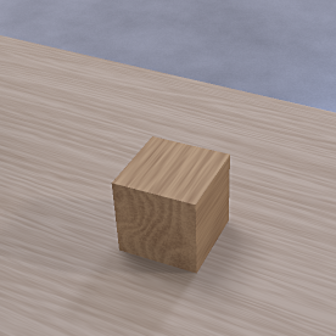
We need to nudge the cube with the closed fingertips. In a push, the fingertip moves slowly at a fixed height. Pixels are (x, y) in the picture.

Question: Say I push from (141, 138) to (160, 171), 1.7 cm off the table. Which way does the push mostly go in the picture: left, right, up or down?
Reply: down

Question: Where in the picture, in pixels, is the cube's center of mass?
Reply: (173, 202)

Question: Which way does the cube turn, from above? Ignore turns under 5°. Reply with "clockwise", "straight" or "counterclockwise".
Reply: straight
